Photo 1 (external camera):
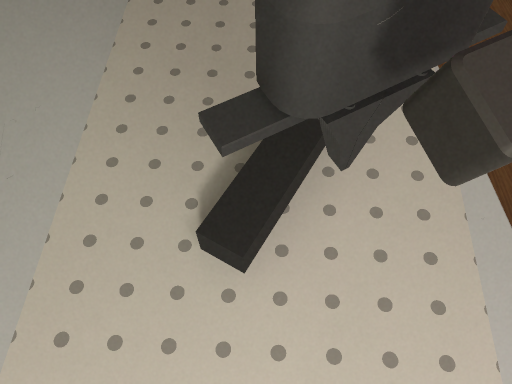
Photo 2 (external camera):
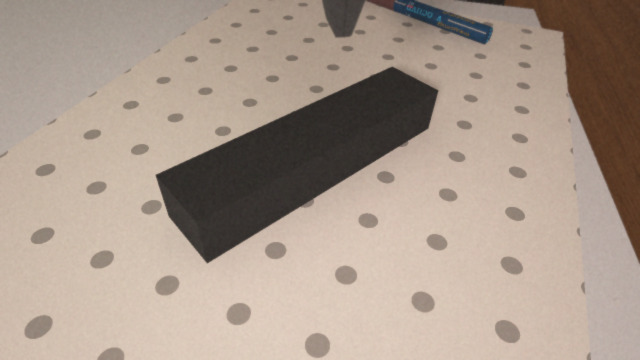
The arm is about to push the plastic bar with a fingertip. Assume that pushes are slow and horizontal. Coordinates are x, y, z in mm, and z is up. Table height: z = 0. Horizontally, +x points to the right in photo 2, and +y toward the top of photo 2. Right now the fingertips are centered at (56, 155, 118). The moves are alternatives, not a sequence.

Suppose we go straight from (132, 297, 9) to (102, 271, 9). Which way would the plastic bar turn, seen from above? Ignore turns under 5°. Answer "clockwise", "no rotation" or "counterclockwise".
no rotation

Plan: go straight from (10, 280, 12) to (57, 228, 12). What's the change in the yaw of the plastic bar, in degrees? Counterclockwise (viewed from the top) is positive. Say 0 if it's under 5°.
-17

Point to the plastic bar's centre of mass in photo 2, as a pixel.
(315, 147)

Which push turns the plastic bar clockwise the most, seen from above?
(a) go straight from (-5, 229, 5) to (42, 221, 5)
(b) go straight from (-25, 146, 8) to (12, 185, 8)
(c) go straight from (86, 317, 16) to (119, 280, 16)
(c)

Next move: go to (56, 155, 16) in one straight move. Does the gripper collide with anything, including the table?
No.

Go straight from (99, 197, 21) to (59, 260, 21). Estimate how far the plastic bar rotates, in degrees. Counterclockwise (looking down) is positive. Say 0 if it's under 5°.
29

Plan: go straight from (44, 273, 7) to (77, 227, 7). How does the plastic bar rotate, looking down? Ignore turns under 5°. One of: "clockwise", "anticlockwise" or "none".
clockwise

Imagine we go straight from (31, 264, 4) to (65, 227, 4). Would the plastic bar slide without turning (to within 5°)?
No

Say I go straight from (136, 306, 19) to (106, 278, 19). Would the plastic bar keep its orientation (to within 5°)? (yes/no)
yes

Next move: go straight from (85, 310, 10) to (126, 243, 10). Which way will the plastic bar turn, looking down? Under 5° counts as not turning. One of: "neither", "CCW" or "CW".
CW

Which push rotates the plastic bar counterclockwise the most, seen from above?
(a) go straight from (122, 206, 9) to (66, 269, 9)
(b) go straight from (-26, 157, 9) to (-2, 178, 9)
(a)

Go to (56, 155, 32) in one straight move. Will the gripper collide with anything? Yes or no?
No
